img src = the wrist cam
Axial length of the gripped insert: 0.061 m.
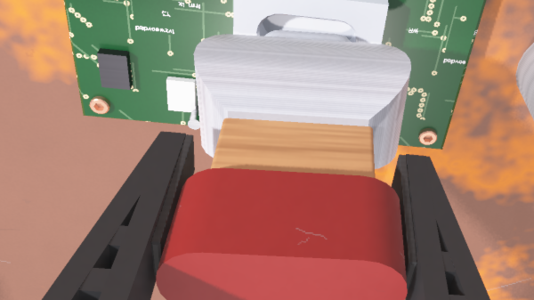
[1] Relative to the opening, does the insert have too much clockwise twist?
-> No.

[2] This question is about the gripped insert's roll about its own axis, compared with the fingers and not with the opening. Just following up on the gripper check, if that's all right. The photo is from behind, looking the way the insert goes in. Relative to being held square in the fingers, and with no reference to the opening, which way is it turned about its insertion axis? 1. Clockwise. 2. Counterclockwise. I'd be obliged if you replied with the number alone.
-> 2

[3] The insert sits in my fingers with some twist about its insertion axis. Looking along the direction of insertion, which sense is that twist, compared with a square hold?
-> Counterclockwise

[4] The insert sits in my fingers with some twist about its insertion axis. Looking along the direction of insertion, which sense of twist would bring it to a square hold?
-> Clockwise
